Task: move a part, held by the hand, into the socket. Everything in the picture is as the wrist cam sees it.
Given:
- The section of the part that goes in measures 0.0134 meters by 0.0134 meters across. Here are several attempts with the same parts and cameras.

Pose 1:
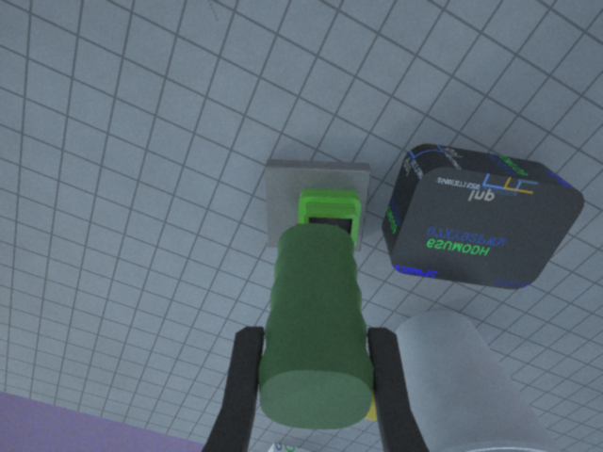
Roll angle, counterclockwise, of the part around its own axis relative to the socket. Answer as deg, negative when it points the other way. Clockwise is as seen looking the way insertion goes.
-2
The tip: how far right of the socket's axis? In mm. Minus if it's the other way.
-4.5
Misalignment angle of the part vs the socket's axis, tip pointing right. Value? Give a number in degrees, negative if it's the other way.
0
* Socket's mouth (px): x=329, y=236
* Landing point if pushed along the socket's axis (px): x=315, y=236

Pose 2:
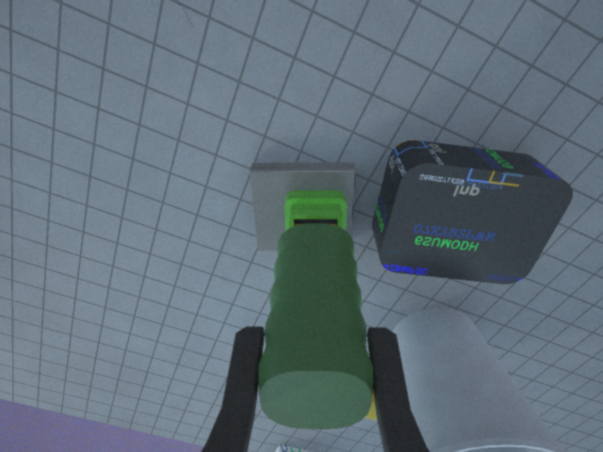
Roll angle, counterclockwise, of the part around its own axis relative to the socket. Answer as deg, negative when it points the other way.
0
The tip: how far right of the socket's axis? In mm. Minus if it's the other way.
0.0
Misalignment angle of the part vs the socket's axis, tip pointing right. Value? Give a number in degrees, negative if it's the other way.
0
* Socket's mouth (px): x=315, y=237
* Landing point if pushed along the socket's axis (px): x=315, y=237

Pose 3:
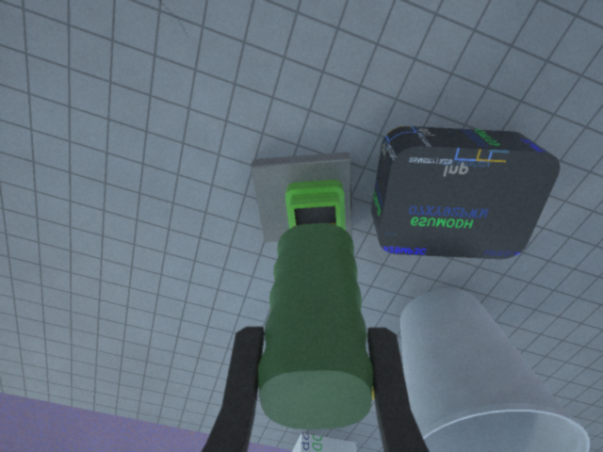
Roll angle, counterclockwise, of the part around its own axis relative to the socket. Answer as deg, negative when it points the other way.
0
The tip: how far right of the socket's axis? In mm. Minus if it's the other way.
-0.1
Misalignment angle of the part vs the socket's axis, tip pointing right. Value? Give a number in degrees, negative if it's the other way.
0
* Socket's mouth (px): x=316, y=224
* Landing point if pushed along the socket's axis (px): x=315, y=224

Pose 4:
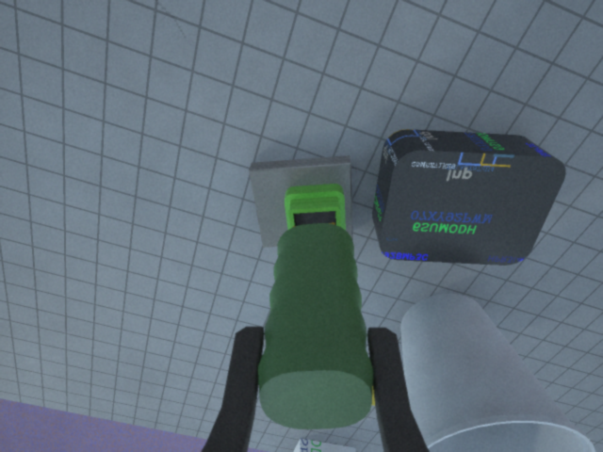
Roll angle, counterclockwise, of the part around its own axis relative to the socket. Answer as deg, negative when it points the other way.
2
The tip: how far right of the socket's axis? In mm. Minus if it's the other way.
0.0
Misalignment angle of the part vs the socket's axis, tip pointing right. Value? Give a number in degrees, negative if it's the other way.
0
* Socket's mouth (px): x=315, y=230
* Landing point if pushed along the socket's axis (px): x=315, y=229

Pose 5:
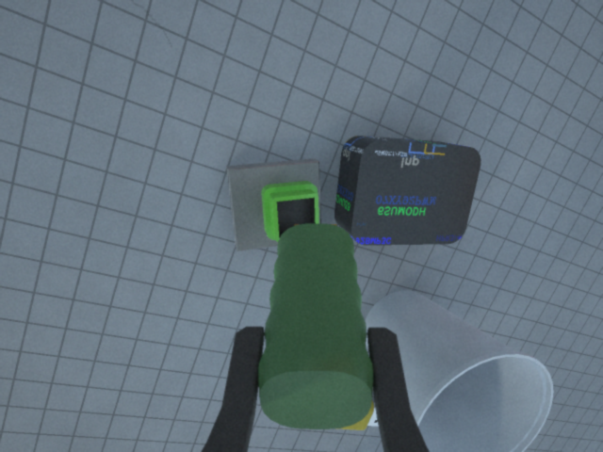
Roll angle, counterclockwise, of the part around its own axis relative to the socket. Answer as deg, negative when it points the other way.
1
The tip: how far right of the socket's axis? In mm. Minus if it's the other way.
1.8
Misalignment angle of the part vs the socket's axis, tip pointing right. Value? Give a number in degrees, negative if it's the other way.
16
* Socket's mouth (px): x=296, y=217
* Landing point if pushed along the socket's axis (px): x=301, y=223
